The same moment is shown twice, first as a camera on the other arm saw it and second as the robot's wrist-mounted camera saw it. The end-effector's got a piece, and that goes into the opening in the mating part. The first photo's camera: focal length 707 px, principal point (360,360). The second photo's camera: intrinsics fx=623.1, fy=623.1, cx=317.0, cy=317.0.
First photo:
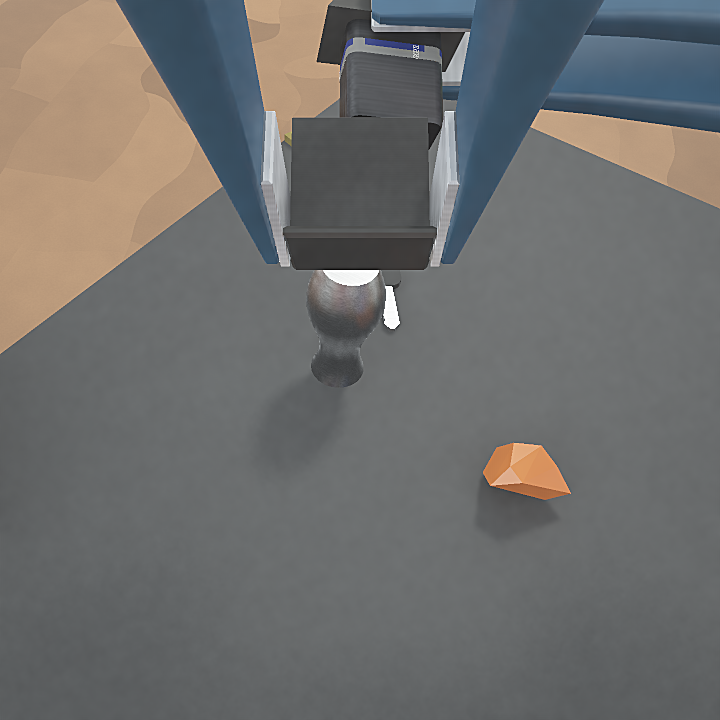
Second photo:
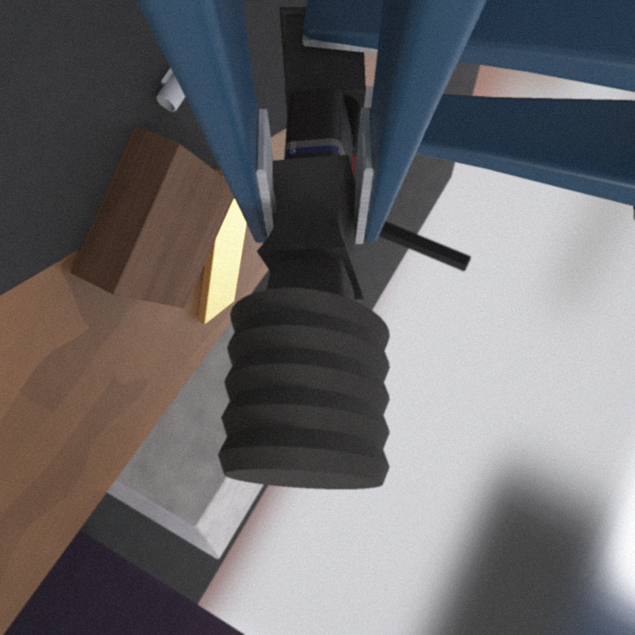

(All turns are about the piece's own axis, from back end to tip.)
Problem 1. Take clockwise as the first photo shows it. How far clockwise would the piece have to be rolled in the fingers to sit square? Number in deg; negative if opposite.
-10.8
